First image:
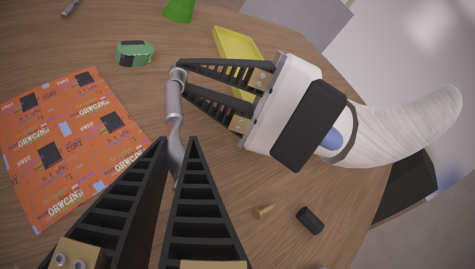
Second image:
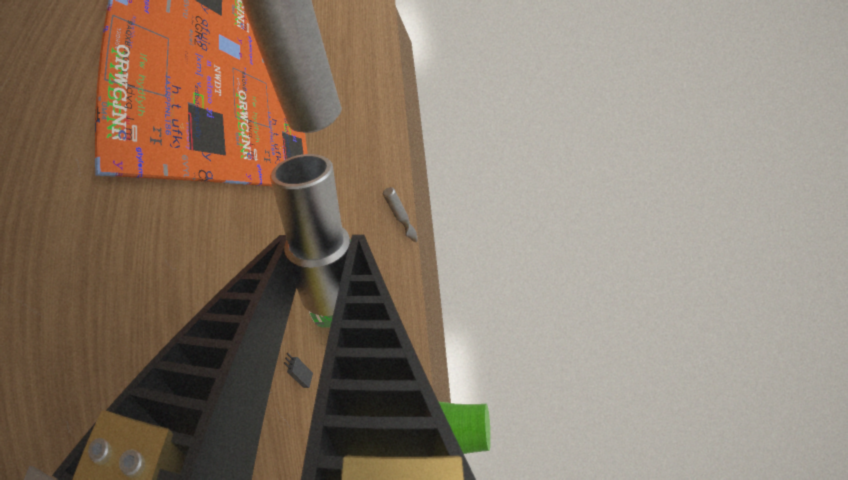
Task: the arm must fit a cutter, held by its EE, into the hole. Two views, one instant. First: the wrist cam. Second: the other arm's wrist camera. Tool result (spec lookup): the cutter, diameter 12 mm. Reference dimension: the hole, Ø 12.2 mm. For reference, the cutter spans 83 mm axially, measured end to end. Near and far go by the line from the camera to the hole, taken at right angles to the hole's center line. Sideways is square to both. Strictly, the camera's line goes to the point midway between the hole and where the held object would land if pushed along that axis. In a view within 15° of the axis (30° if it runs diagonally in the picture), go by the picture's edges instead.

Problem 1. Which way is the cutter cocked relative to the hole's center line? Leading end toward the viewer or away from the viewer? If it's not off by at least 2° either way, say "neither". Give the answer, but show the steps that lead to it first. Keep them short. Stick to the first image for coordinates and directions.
Leading end at [172, 87]
50 mm back along its center line: [175, 137]
If it were straight, that would be at [160, 126]
The difference has a component of 9.1 px away from the viewer
At about 1.54 px/mm, that's 9.1 / 1.54 = 5.9 mm
Its back end leans asin(5.9 / 50) = 7° that way, so its leading end points toward the viewer
So: toward
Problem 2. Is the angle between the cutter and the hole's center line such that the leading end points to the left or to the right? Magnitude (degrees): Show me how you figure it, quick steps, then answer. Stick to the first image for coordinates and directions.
Leading end at [172, 87]
50 mm back along its center line: [175, 137]
If it were straight, that would be at [160, 126]
The difference has a component of 17.6 px to the right
At about 1.87 px/mm, that's 17.6 / 1.87 = 9.4 mm
Its back end leans asin(9.4 / 50) = 11° that way, so its leading end points to the left
So: 11° left
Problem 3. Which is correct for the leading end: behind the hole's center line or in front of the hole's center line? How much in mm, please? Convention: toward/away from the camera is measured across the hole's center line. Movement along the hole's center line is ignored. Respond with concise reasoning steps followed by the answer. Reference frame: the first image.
The first image: leading end at [172, 87], hole at [174, 87]
The second image: leading end at [316, 119], hole at [300, 169]
Let g be the gap along the axis, d the offset away from the first image's camera, and s the offset to the right in the first image
s ≈ -2.1 mm
In the first image it looks 0.3 mm out along the axis: 0.41 g + 0.91 d + 0.01 s = 0.3
In the second image it looks 10.0 mm out along the axis: 0.87 g + 0.18 d - 0.47 s = 10.0
Solving: g = 11.3 mm, d = -4.8 mm
So: 4.8 mm in front
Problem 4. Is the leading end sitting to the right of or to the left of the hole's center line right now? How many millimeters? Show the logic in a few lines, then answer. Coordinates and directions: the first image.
Leading end at [172, 87], hole at [174, 87]
Gap along the axis ≈ 11.4 mm
Pushed straight in, it lands at [173, 81]
Its miss has a component of 2.7 px to the left
Scale that way ≈ 1.28 px/mm
Offset = 2.7 / 1.28 = 2.1 mm
So: 2.1 mm left
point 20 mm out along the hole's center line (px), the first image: [171, 99]
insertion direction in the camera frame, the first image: [-0.14, -0.57, 0.81]
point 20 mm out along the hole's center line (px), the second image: [286, 87]
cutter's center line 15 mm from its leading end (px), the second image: [295, 59]
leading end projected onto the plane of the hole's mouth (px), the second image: [322, 164]
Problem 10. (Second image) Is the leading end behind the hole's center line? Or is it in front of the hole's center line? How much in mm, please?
0.4 mm behind
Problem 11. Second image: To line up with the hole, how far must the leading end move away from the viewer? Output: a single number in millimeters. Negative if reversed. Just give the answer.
-0.4
